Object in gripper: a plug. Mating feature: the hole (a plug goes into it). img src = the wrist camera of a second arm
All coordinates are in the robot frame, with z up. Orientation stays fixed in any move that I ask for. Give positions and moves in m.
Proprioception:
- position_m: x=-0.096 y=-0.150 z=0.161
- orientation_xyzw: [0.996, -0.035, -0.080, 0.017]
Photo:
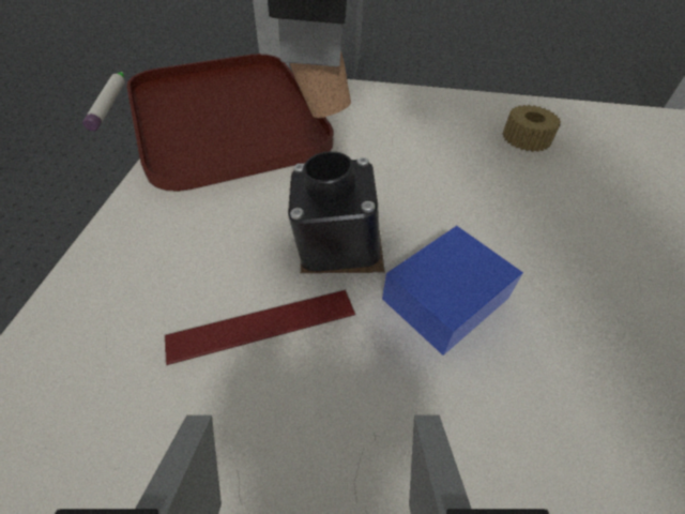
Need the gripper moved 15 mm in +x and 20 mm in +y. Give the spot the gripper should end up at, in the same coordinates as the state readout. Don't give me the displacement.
x=-0.081 y=-0.130 z=0.161
